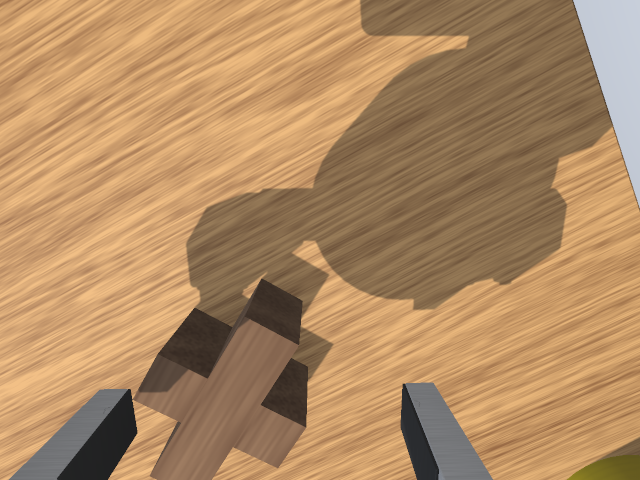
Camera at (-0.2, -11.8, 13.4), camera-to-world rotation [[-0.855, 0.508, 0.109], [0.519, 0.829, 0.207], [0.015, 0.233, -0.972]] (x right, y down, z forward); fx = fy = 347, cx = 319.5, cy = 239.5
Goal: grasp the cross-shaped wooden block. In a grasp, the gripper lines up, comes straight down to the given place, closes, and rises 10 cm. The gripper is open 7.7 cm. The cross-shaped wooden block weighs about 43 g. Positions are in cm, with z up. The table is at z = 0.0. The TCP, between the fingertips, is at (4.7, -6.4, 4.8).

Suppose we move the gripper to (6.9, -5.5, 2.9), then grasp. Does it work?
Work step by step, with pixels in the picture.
Open fingertips: (128, 420) and (346, 415)
Their height above the table: 2.9 cm
Way in: clear.
The fingers overlap it by 0.6 cm from their tips.
Width at the pads: 4.8 cm
Once gripped, the pads press on it about 15° from head-on.
Weight: about 43 g
Center of mass: (232, 380), 0.8 cm horizontally from the middle of where it's gripped
The pads can hold that.
Answer: Yes

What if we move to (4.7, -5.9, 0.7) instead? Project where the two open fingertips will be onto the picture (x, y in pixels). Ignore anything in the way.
(193, 348) and (383, 345)

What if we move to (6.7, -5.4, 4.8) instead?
(102, 466) and (359, 460)

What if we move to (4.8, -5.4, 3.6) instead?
(170, 411) and (404, 406)

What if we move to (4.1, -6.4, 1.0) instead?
(193, 336) and (390, 333)

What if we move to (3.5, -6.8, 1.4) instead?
(198, 325) and (403, 322)

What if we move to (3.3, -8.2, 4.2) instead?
(145, 330) and (410, 325)

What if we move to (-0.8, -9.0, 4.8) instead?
(241, 242) and (540, 237)
